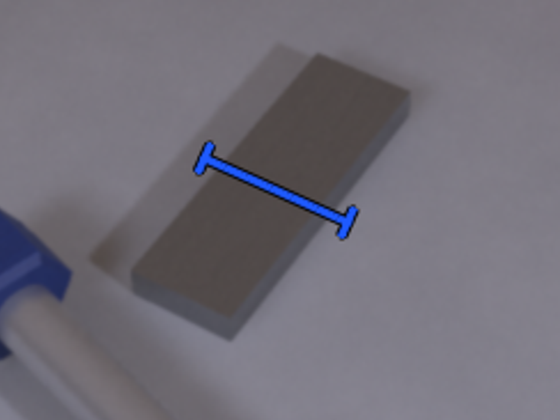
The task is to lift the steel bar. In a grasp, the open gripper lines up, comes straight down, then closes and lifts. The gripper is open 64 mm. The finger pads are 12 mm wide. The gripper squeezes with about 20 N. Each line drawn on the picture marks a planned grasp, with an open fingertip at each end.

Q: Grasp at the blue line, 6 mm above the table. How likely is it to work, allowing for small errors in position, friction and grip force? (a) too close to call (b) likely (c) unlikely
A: b
